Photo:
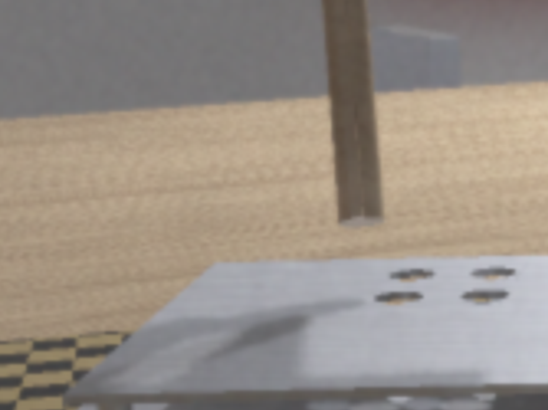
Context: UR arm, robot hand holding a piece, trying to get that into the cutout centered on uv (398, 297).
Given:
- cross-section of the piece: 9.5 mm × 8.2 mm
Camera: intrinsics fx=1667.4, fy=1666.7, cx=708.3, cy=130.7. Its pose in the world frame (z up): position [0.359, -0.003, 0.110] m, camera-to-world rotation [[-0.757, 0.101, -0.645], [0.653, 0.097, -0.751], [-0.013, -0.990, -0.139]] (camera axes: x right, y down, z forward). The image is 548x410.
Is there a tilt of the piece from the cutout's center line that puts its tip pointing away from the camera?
No

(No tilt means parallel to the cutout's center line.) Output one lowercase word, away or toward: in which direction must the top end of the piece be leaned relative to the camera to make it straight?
toward

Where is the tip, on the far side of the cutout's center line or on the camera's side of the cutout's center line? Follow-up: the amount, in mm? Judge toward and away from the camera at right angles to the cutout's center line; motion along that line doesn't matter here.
Hard to tell from this view: somewhere between 4.0 mm to the camera's side and 7.0 mm to the far side. A closer look or another angle would help.

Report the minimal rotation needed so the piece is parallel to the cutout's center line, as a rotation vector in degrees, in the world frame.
[-20, 9, 0]

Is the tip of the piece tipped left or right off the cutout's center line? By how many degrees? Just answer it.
2° right

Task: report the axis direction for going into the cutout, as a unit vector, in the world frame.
[0.00, 0.00, -1.00]

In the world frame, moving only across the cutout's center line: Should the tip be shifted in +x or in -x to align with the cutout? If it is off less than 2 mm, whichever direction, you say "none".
-x

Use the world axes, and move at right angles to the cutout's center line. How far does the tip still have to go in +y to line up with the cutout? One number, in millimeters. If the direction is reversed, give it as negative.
6.9

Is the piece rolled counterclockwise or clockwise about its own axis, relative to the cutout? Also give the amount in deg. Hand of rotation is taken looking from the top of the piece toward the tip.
Hard to tell from this view: probably between 15° clockwise and 14° counterclockwise. A closer look or another angle would help.
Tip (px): [361, 222]
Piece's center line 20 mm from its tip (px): [353, 114]
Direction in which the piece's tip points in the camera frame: [0.12, 0.97, -0.22]
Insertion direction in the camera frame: [0.01, 0.99, 0.14]
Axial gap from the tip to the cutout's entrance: 12.9 mm
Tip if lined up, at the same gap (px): [395, 225]
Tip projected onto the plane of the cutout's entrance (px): [364, 293]
